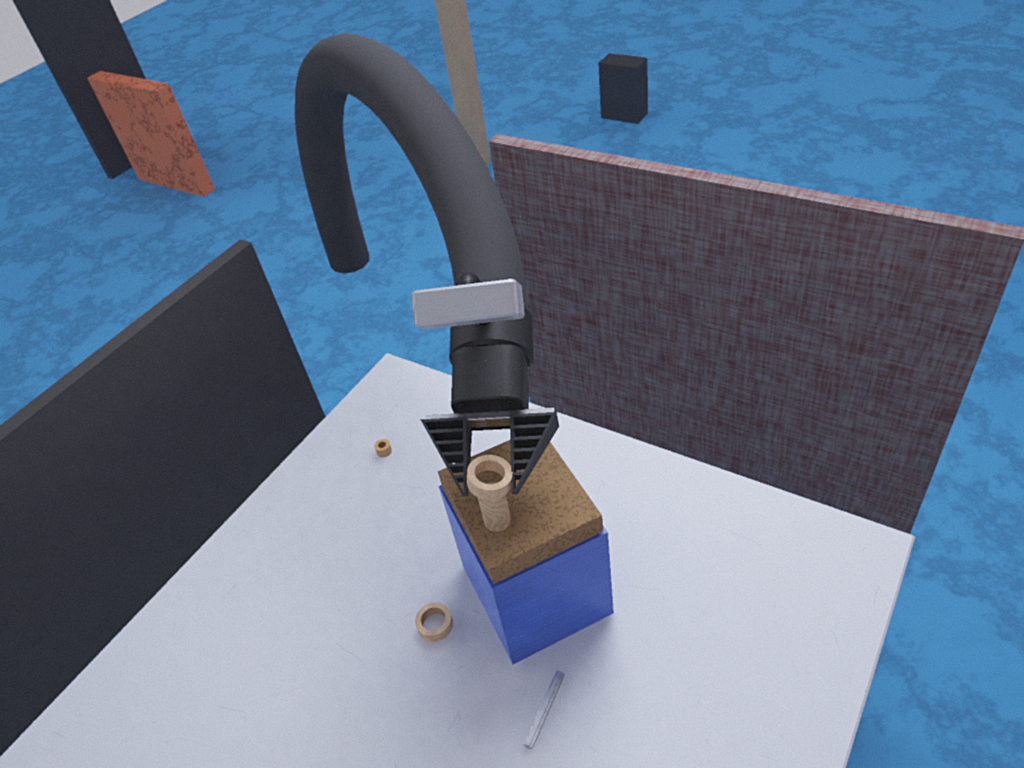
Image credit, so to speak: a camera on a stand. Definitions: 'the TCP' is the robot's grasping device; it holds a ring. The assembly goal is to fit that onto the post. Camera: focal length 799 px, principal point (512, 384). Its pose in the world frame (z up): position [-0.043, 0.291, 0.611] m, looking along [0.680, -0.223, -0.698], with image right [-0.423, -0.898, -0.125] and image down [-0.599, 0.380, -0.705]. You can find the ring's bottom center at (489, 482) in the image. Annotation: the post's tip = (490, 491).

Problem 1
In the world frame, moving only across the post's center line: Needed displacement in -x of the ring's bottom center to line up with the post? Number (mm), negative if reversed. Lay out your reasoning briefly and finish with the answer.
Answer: Move right ≈ -0.4 mm, along [-0.24, -0.97, 0.00]
Move away from the camera ≈ -3.7 mm, along [0.97, -0.24, 0.00]
x: -0.4 × -0.24 + -3.7 × 0.97 = -3.5 mm
Answer: 3.5
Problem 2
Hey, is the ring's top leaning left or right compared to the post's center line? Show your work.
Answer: Bottom at (489, 482)
10 mm back along its center line: (489, 473)
If it were straight, that would be at (487, 473)
The difference has a component of 2.6 px right
At about 1.43 px/mm, that's 2.6 / 1.43 = 1.8 mm
Its top leans asin(1.8 / 10) = 10° that way, so its bottom points left
Answer: Right
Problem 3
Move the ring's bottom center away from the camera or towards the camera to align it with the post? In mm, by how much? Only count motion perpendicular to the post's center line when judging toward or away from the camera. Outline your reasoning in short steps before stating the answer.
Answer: Bottom at (489, 482), post at (490, 491)
Gap along the axis ≈ 5.3 mm
Pushed straight on, it lands at (490, 487)
Its miss has a component of 4.1 px away from the camera
Scale that way ≈ 1.11 px/mm
Offset = 4.1 / 1.11 = 3.7 mm
Answer: Towards, 3.7 mm
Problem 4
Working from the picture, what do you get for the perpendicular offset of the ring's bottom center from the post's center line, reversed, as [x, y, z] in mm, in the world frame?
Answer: [-3.5, 1.2, 0.0]
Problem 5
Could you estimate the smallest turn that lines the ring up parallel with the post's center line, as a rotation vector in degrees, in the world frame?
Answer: [-10, 4, 0]
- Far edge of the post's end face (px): (488, 482)
